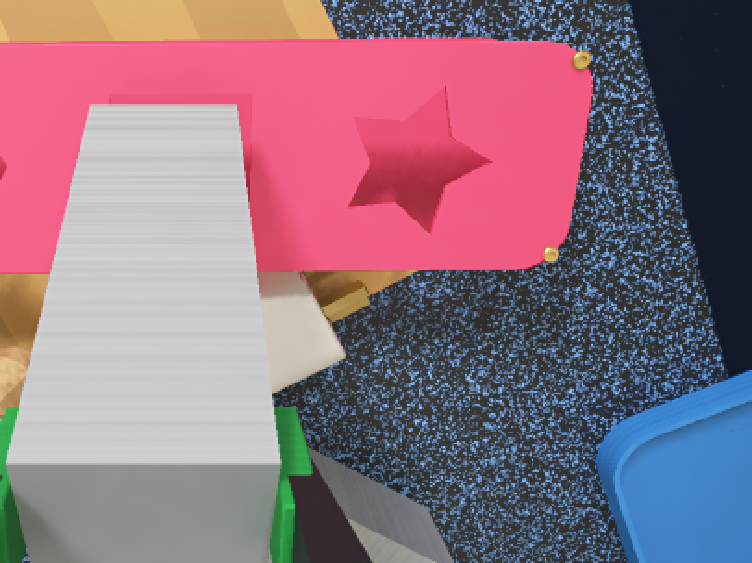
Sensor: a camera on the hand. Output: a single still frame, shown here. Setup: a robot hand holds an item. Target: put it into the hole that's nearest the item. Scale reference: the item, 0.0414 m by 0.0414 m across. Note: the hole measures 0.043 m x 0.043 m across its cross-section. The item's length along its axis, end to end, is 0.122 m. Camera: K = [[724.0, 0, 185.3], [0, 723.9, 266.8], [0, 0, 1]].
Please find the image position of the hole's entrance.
(181, 164)
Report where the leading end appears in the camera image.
(164, 168)
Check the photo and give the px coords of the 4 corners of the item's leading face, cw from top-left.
(90, 104), (236, 104), (231, 224), (100, 224)
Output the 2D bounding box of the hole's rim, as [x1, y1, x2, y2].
[108, 93, 252, 232]
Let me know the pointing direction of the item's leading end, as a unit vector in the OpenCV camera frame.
[0.00, -0.62, 0.78]
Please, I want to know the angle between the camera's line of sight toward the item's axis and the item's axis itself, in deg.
31 deg
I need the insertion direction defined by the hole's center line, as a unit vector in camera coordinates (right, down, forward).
[0.00, -0.32, 0.95]
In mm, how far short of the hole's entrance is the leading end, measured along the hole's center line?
Unclear from nearly end-on: roughly 0 to 14 mm. A look from the side would settle it.
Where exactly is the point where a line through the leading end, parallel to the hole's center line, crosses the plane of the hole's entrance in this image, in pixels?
(165, 163)
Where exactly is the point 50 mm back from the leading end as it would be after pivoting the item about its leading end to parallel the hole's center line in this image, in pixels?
(159, 208)
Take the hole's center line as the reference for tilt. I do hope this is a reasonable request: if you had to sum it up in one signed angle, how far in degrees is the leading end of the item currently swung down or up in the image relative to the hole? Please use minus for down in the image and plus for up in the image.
+20°
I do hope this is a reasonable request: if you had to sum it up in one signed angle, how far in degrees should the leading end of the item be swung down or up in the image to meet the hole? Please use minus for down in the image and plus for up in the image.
-20°
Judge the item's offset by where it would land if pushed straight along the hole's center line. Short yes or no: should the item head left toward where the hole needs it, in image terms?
No
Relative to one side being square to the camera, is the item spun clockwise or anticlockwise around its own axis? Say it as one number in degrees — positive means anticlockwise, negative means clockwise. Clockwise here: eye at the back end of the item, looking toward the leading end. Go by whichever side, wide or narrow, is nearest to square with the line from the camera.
+3
